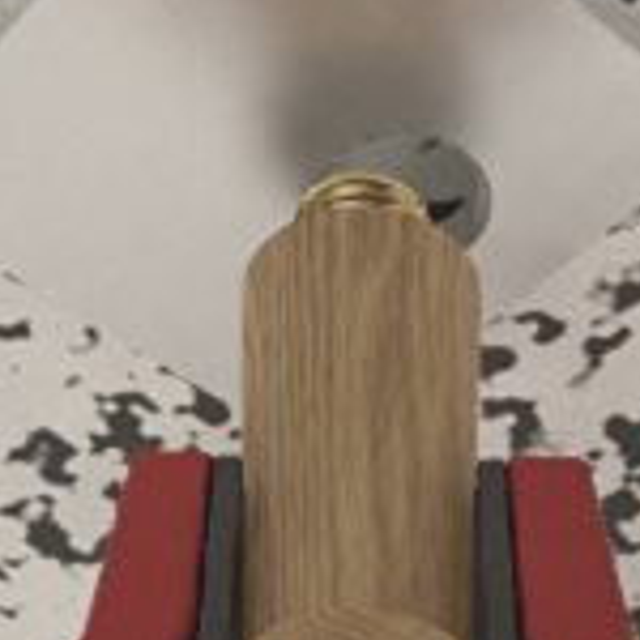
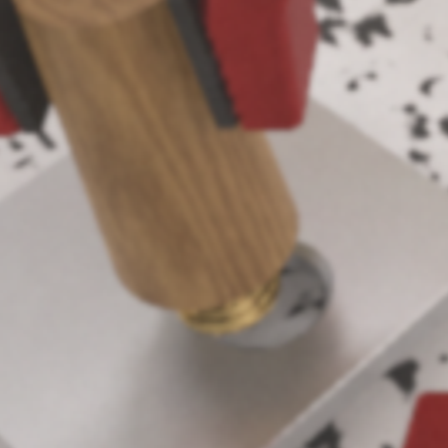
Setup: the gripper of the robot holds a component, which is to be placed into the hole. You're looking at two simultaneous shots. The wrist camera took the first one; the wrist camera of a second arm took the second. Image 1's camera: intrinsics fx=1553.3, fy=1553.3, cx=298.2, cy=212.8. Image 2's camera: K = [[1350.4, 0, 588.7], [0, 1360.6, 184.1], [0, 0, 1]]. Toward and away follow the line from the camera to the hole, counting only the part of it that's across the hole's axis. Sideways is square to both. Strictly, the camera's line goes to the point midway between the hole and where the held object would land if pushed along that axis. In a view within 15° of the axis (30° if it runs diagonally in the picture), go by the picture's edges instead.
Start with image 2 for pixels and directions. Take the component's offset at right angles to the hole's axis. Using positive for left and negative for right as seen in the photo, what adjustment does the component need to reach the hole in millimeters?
-5 mm

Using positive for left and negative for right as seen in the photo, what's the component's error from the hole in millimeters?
+5 mm

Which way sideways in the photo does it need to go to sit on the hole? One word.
right
